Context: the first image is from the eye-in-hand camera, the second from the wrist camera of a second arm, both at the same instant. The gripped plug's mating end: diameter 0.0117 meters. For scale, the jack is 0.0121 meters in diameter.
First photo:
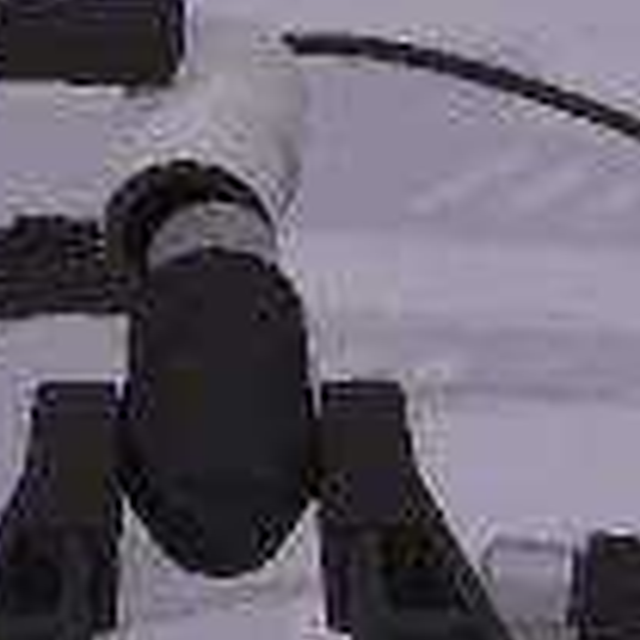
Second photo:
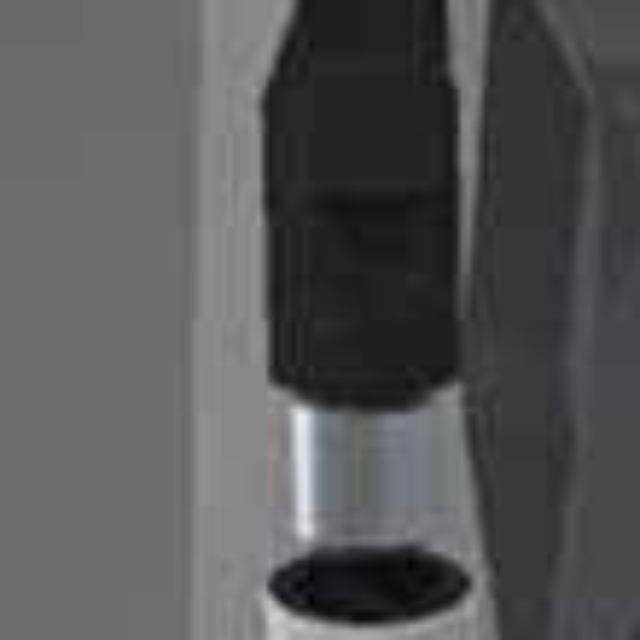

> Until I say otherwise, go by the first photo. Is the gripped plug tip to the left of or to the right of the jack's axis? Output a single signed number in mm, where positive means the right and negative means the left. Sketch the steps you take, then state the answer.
Tip at (215, 250), jack at (186, 240)
Gap along the axis ≈ 2.0 mm
Pushed straight in, it lands at (216, 239)
Its miss has a component of 29.3 px to the right
Scale that way ≈ 10.83 px/mm
Offset = 29.3 / 10.83 = 2.7 mm
=> 2.7

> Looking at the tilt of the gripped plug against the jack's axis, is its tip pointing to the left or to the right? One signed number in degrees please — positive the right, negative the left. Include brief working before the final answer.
Tip at (215, 250)
30 mm back along its center line: (219, 428)
If it were straight, that would be at (183, 425)
The difference has a component of 35.0 px to the right
At about 12.81 px/mm, that's 35.0 / 12.81 = 2.7 mm
Its back end leans asin(2.7 / 30) = 5° that way, so its tip points to the left
=> -5
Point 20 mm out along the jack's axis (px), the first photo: (164, 348)
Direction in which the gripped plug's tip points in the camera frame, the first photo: [0.04, -0.52, 0.86]
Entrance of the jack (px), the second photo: (369, 583)
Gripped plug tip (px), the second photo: (366, 546)
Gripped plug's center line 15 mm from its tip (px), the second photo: (364, 364)
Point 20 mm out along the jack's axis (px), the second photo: (365, 342)
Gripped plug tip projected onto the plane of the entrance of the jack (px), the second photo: (367, 570)

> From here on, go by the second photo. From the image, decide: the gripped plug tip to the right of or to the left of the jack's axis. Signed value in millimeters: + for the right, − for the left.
-0.2

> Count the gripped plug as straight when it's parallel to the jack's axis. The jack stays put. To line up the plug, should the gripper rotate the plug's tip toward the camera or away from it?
Rotate the tip 5° away from the camera.

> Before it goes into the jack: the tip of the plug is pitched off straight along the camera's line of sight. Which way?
Toward the lens

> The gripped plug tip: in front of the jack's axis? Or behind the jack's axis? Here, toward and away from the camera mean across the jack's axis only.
Behind

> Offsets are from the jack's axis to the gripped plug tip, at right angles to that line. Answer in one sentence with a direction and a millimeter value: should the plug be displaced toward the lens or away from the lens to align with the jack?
It should be displaced 2.8 mm toward the lens.
